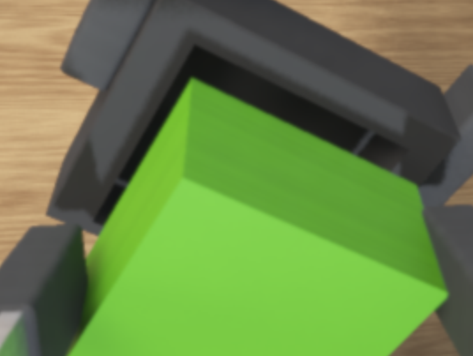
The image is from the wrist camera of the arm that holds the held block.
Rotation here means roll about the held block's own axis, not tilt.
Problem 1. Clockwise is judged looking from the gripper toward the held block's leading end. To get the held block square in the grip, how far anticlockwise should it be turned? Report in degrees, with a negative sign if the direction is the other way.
32

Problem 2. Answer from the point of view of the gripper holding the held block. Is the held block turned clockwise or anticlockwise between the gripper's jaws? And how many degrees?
clockwise, 32 deg
